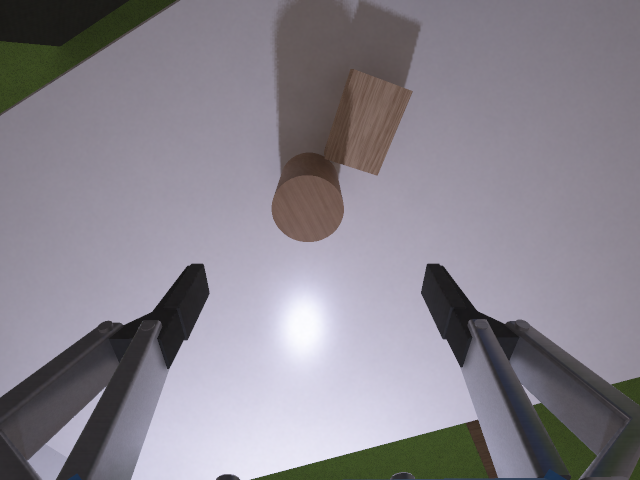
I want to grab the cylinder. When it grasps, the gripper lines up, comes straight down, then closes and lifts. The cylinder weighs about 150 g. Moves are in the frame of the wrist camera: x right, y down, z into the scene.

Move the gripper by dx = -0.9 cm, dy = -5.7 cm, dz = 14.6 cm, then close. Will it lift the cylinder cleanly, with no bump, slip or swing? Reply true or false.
true

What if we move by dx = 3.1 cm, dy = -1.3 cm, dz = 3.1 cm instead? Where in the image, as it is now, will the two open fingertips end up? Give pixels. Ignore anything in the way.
(278, 250) and (457, 250)

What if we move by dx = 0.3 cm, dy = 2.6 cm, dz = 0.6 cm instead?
(216, 327) and (424, 326)

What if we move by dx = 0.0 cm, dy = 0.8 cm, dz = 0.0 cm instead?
(207, 295) and (423, 294)

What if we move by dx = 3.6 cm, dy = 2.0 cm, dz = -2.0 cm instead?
(274, 332) and (521, 331)

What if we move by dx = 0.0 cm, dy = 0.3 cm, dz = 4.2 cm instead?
(231, 275) and (401, 275)

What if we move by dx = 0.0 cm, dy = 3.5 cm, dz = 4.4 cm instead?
(232, 324) and (400, 324)

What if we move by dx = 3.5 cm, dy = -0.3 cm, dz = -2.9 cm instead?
(269, 280) and (534, 279)

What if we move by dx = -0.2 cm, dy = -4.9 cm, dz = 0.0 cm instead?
(204, 180) and (420, 180)
